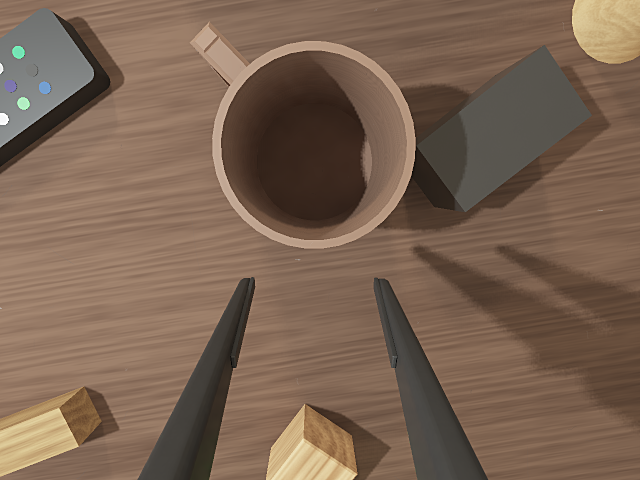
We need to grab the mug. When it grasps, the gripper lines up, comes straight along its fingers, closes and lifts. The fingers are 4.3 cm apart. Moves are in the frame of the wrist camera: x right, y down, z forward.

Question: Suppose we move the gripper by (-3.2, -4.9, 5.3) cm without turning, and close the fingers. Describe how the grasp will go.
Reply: It's held firmly, and lifts cleanly.

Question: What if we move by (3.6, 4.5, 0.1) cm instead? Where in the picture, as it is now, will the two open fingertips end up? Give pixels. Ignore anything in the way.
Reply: (354, 405) and (471, 405)

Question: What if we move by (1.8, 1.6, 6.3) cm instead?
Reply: (308, 300) and (391, 300)

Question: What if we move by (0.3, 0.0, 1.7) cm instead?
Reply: (268, 277) and (374, 277)
